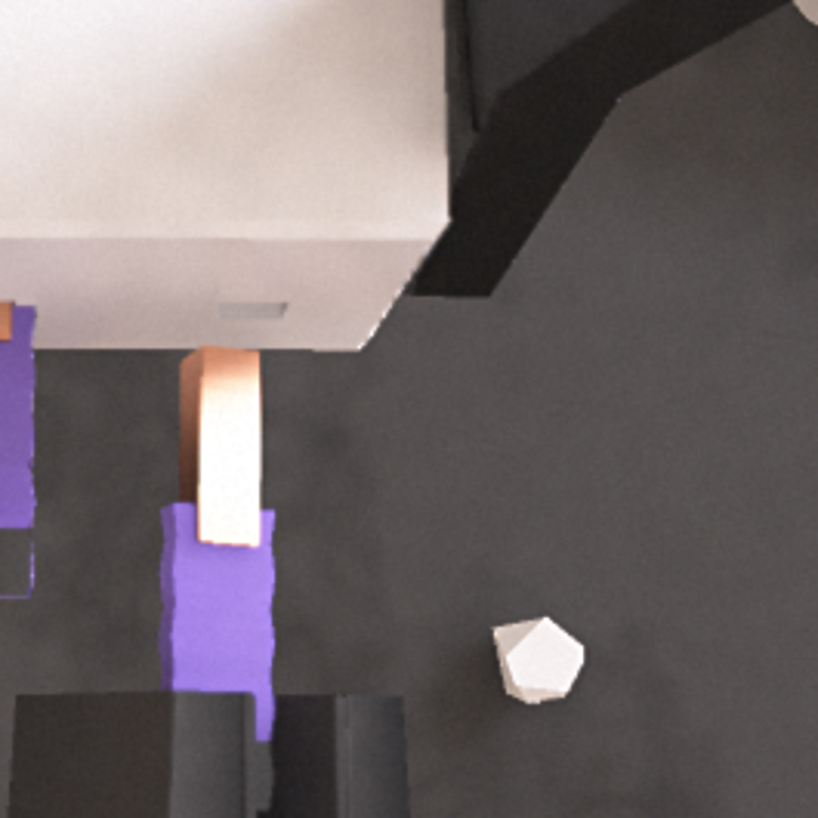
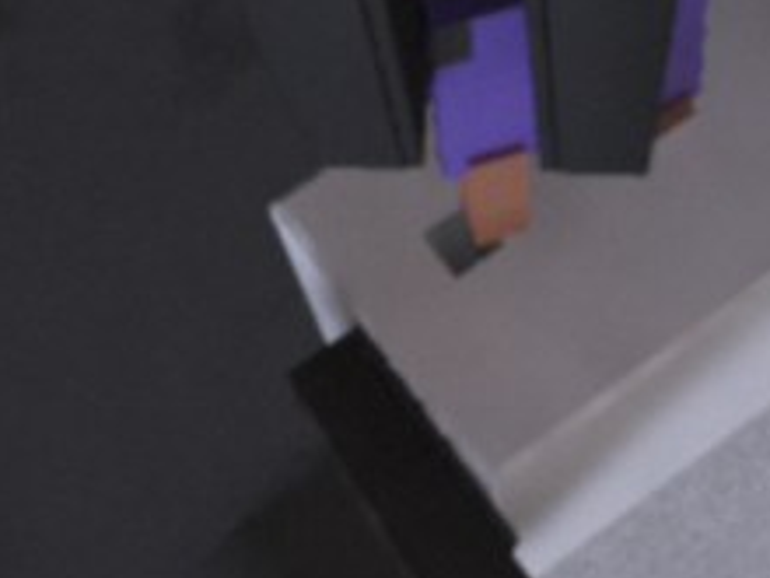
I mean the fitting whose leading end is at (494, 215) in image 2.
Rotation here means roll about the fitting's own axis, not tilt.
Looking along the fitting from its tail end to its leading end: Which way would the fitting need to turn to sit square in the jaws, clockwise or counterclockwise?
clockwise
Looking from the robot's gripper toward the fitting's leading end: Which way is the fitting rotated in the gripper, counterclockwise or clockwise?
counterclockwise
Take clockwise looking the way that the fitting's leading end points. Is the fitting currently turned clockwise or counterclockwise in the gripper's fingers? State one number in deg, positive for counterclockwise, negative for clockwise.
21
